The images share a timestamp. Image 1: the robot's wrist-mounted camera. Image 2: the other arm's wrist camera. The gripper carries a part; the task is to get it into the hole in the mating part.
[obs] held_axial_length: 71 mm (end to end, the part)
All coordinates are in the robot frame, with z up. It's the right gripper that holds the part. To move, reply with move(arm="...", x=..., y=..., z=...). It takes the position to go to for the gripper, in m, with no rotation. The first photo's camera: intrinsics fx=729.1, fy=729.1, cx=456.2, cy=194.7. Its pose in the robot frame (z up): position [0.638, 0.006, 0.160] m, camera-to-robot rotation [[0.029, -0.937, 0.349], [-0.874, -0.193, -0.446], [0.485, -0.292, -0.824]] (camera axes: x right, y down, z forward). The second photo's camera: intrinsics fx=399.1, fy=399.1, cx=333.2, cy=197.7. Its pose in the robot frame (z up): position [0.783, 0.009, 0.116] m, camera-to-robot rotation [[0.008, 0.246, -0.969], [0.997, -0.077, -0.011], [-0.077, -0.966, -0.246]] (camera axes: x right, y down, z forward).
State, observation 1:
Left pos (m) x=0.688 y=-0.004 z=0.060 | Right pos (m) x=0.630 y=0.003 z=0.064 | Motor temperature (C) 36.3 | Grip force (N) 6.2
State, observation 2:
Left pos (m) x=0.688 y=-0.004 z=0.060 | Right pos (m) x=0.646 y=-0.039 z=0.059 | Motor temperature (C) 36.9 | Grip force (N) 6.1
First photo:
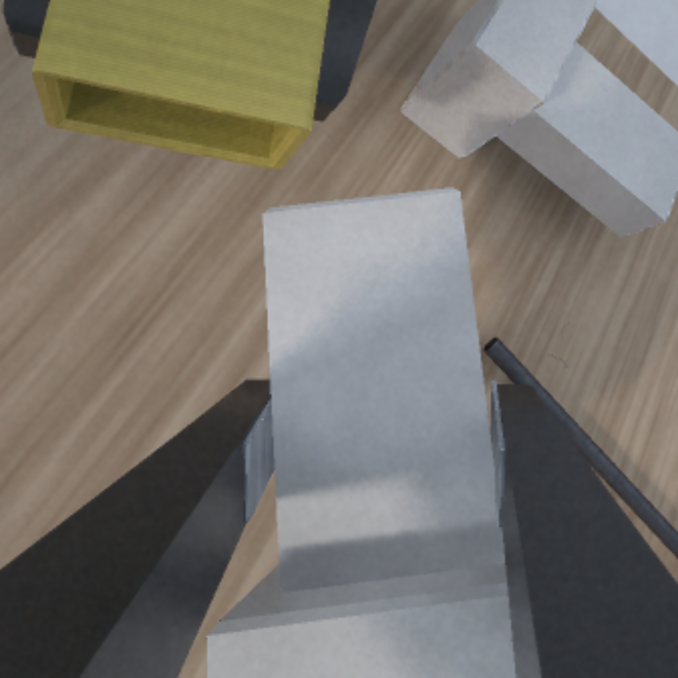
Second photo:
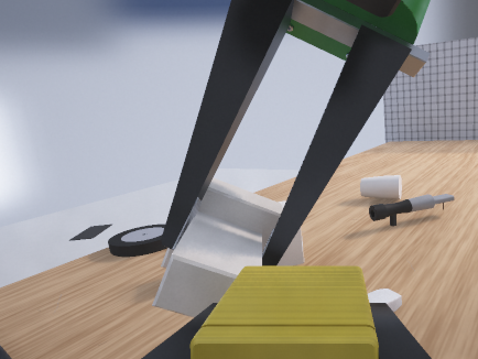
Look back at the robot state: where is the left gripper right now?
x=0.688 y=-0.004 z=0.060
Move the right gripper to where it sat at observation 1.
move(arm="right", x=0.630, y=0.003, z=0.064)
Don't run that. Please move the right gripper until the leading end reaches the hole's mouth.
move(arm="right", x=0.653, y=-0.010, z=0.057)
